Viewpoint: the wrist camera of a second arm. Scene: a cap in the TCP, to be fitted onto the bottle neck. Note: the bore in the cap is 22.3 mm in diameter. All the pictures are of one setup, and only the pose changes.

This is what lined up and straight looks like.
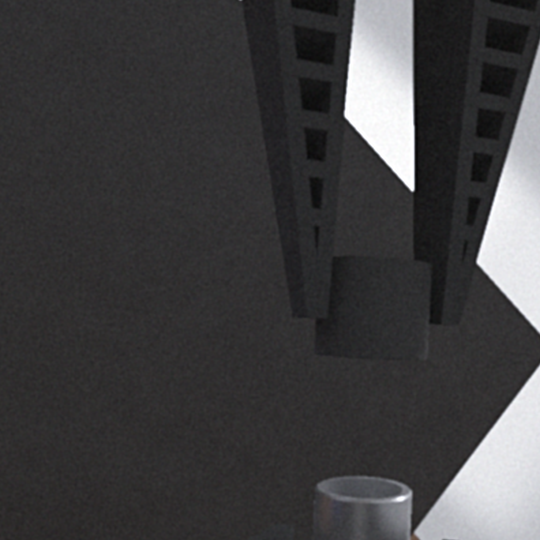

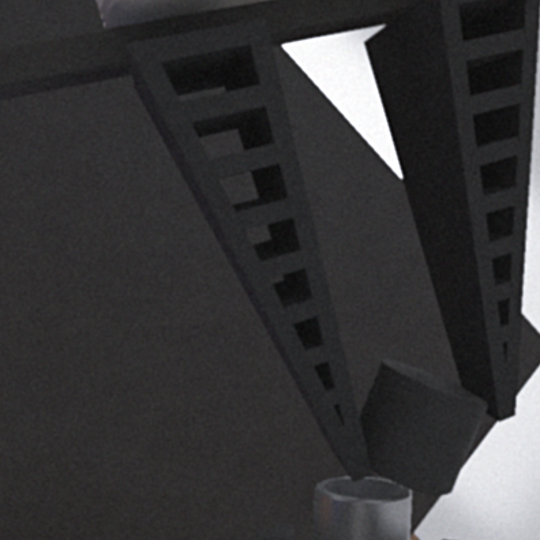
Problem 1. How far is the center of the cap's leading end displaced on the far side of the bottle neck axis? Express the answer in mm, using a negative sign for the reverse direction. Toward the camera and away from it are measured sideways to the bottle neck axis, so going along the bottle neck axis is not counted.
2.4
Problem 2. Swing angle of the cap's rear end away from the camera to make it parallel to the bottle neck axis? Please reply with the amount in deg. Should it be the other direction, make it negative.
4
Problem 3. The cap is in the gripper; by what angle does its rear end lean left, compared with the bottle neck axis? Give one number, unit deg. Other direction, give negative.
-19

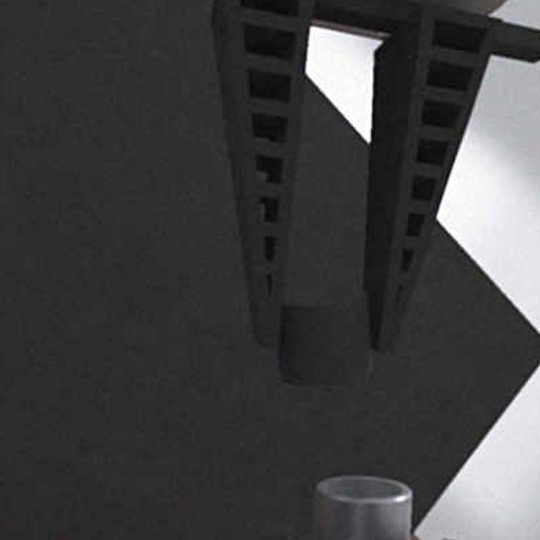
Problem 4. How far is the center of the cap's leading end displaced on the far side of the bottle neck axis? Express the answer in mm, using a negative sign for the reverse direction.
31.8
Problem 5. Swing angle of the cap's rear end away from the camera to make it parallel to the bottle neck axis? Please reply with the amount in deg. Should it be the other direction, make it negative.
12
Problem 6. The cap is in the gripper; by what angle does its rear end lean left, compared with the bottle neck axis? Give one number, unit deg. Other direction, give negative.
7
